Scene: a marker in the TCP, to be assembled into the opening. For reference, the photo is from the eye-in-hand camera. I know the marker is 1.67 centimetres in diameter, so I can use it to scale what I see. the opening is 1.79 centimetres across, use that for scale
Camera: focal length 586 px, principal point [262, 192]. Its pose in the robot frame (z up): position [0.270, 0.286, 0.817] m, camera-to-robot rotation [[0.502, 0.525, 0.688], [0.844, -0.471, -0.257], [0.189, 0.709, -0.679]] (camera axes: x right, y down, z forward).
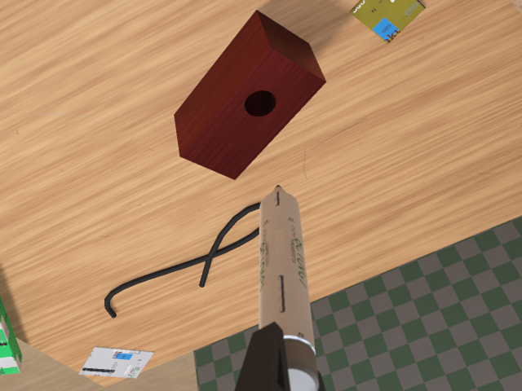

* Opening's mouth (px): [260, 103]
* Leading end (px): [278, 186]
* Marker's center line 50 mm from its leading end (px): [281, 249]
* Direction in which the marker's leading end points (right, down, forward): [0.00, -0.48, 0.88]
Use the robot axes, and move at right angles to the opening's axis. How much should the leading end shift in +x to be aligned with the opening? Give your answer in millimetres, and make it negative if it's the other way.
+12
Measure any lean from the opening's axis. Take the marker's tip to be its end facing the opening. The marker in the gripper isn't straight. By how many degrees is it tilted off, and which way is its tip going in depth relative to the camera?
19.7°, tip away from the camera
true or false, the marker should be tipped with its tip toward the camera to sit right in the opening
true
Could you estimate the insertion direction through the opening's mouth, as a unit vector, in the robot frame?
[0.00, 0.00, -1.00]
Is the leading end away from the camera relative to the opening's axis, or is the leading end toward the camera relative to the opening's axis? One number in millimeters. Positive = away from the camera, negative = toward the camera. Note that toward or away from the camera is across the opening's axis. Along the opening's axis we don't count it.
-12
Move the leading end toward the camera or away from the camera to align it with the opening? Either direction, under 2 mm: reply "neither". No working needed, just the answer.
Away
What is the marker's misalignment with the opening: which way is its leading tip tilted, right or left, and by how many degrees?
Right, 6.2 degrees
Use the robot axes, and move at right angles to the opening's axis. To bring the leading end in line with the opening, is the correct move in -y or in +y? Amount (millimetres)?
0 mm
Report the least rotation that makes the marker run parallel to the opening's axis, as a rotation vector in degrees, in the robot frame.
[0, 21, 0]
